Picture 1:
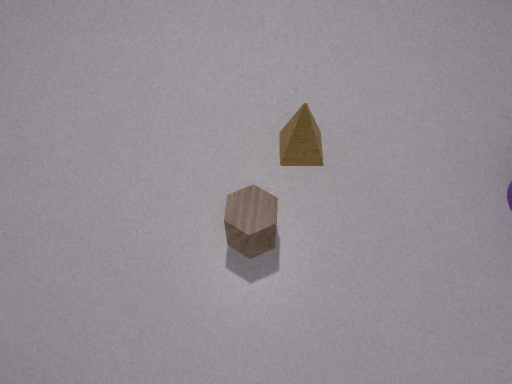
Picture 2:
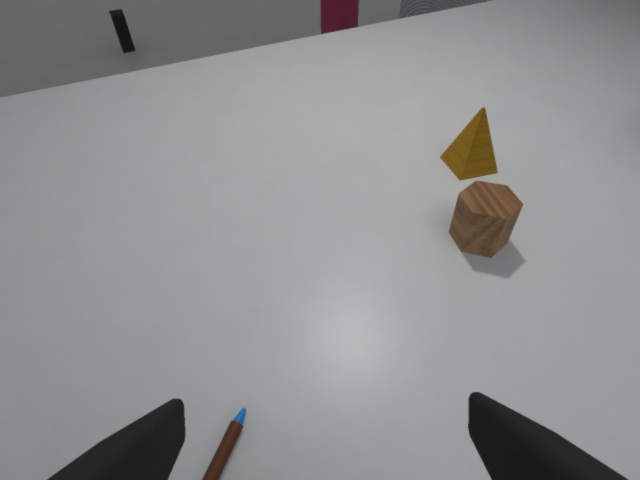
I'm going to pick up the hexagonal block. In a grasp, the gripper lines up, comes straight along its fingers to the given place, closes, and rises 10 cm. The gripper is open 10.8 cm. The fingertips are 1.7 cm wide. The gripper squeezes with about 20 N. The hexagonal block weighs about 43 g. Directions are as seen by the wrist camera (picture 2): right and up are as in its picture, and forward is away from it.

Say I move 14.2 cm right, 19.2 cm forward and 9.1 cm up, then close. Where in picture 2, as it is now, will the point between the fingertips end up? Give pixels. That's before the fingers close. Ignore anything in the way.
(493, 212)

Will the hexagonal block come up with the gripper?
Yes
